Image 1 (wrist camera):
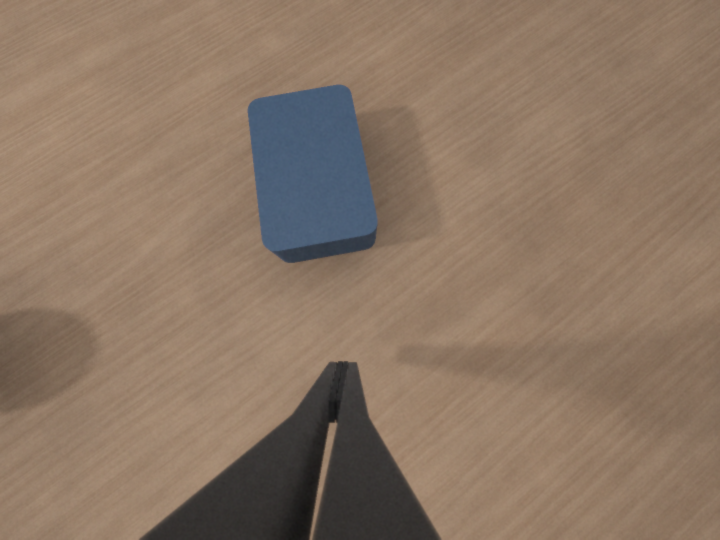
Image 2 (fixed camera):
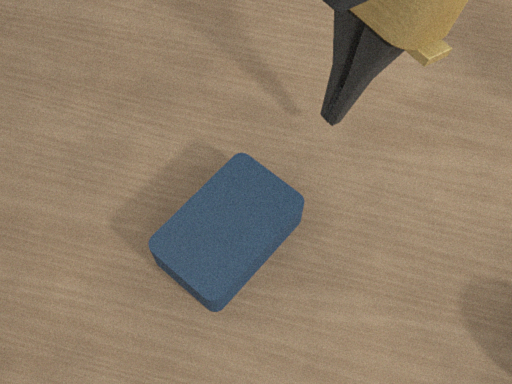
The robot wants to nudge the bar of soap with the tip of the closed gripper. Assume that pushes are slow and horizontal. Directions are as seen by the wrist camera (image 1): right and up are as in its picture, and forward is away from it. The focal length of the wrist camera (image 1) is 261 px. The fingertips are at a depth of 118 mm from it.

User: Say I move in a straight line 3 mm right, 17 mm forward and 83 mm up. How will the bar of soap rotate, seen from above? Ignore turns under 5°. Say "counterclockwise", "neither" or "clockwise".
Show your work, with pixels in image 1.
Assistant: The push goes from [343, 369] to [351, 196].
In image 1, it goes mostly up.
The center of mass is at [314, 176]. Projected to the push's height, it's at [310, 167].
The push's line passes right of the center of mass.
Pushing up, right of the center of mass, turns it counterclockwise.
Answer: counterclockwise

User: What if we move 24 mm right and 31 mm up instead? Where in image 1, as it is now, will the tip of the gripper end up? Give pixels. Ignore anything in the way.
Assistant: [396, 301]

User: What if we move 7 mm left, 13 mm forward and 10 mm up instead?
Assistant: [330, 339]

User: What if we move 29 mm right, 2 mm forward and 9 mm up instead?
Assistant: [405, 348]

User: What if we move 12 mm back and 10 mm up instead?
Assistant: [341, 356]
